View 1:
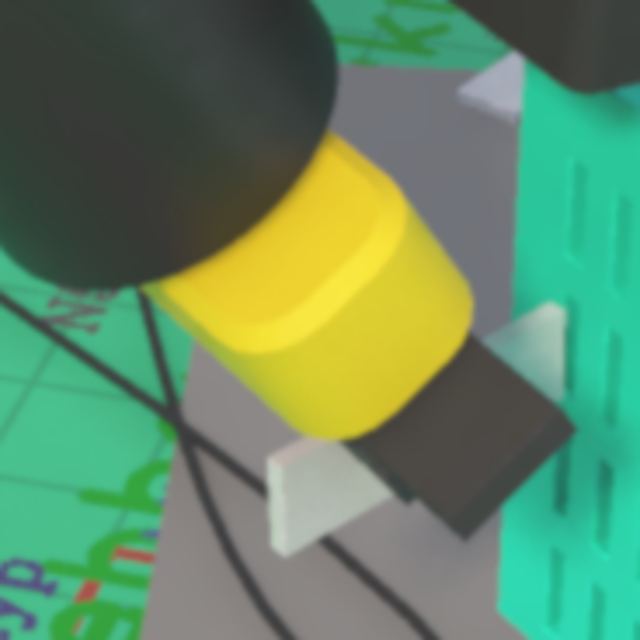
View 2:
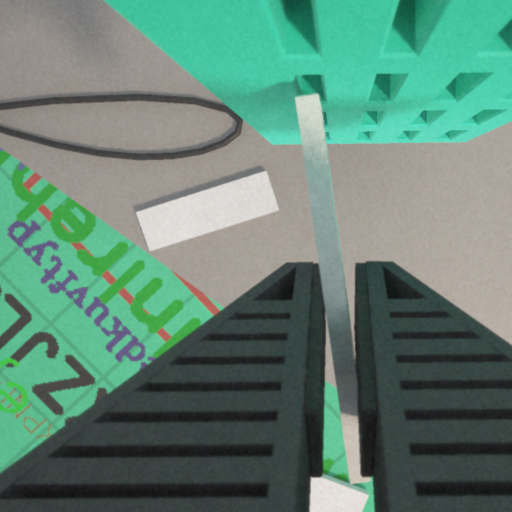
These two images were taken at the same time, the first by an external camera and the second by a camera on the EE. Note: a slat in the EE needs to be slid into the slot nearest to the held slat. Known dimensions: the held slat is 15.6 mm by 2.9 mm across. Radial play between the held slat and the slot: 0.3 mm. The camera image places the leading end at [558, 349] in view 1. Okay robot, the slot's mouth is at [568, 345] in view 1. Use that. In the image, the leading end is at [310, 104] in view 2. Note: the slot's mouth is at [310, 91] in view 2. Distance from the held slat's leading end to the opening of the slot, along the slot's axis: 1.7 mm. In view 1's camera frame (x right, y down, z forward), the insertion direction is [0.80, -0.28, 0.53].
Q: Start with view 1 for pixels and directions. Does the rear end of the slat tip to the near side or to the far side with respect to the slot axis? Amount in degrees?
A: 3° to the near side

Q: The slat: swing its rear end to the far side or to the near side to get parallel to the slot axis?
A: far side

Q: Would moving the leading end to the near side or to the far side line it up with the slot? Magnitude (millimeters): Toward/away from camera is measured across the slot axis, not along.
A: 0.1 mm to the near side

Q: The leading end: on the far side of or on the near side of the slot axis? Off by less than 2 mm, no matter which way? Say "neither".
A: neither

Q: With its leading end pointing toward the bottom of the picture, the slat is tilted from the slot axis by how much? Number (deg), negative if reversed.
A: -7
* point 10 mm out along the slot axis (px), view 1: [511, 367]
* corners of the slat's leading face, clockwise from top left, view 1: [551, 301], [565, 309], [564, 396], [550, 387]
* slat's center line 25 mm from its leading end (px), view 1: [427, 422]
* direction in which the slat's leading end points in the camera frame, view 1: [0.72, -0.37, 0.58]
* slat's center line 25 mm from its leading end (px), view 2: [334, 279]
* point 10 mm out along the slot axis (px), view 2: [311, 165]
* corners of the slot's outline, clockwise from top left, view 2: [292, 75], [320, 75], [324, 103], [302, 104]
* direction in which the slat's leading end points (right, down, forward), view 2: [-0.13, -0.98, -0.15]
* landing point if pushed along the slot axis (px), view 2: [310, 91]
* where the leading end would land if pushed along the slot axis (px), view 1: [567, 345]
